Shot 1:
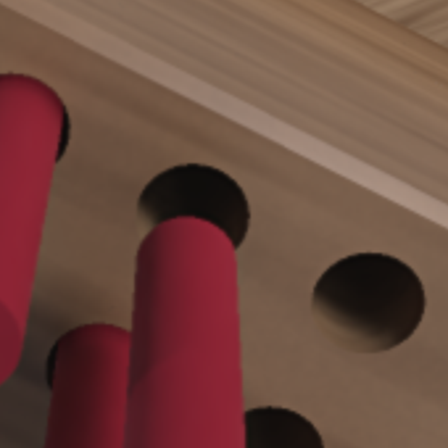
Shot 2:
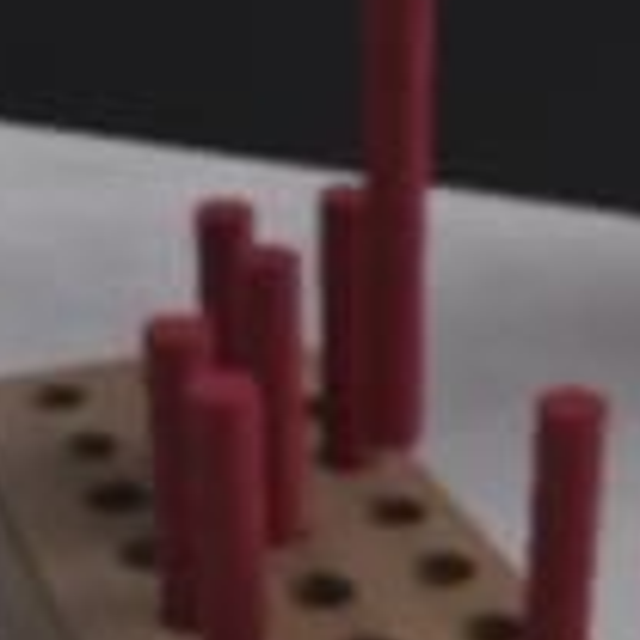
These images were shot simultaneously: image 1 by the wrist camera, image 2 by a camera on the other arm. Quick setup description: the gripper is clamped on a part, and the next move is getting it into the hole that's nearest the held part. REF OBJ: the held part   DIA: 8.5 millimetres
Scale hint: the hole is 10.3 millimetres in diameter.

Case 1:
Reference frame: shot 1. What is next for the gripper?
Move the part 1 mm away from the viewer. Then slide it straight in.
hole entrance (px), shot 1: (192, 216)
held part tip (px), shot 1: (186, 263)
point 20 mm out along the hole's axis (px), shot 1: (192, 315)
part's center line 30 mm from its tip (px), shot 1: (184, 445)
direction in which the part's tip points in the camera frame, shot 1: [0.09, -0.39, 0.92]
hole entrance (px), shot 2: (392, 511)
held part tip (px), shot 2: (393, 438)
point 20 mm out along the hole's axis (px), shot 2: (394, 385)
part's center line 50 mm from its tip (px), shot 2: (396, 85)
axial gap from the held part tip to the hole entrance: 11 mm
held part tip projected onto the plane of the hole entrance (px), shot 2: (392, 509)
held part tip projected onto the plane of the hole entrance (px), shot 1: (186, 210)
